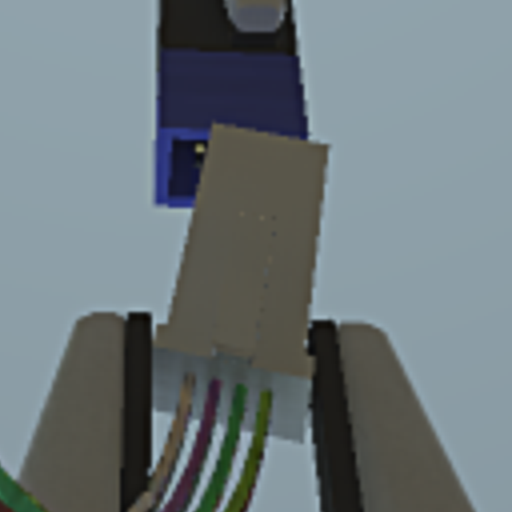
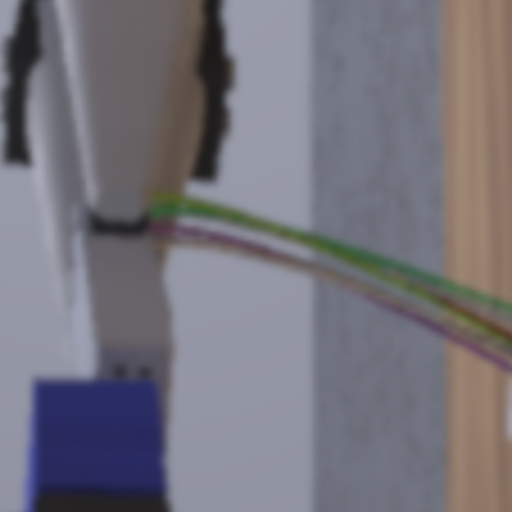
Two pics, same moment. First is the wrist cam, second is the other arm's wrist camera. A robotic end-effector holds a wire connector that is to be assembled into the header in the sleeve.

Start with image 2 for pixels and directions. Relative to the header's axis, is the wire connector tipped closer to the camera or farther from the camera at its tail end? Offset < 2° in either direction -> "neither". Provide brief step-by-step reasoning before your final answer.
Tip at (130, 407)
20 mm back along its center line: (111, 288)
If it were straight, that would be at (116, 251)
The difference has a component of 34.2 px farther from the camera
At about 9.01 px/mm, that's 34.2 / 9.01 = 3.8 mm
Its tail end leans asin(3.8 / 20) = 11° that way, so its tip points closer to the camera
So: Farther
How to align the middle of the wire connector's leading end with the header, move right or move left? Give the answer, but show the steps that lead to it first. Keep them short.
Tip at (130, 407), header at (88, 452)
Gap along the axis ≈ 1.5 mm
Pushed straight in, it lands at (131, 420)
Its miss has a component of 44.9 px right
Scale that way ≈ 12.5 px/mm
Offset = 44.9 / 12.5 = 3.6 mm
So: Left
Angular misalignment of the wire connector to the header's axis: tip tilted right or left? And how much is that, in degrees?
Right, 2°
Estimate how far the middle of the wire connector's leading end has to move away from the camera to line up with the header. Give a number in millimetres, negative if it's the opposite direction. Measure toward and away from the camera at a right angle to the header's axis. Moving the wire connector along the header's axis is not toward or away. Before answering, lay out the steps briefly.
Image 2: tip at (130, 407), header at (88, 452)
Image 1: tip at (268, 158), header at (230, 170)
Let g be the gap along the axis, d the offset away from image 2's camera, and s the offset to the right in image 2
s ≈ 3.6 mm
In image 2 it looks 3.1 mm out along the axis: 0.68 g - 0.73 d + 0.01 s = 3.1
In image 1 it looks 3.6 mm across the axis (right is positive): -0.97 d + 0.25 s = 3.6
Solving: g = 1.5 mm, d = -2.8 mm
So: 2.8
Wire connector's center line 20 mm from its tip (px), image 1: (236, 342)
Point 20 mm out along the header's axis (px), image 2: (80, 290)
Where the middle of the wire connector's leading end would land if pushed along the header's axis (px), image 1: (267, 146)
